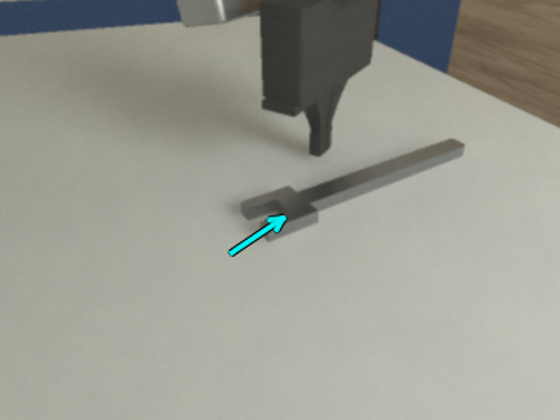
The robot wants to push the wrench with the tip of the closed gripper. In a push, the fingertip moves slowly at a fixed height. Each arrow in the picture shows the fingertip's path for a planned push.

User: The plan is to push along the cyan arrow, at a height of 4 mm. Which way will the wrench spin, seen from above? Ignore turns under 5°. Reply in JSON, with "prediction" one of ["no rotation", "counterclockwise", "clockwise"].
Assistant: {"prediction": "no rotation"}
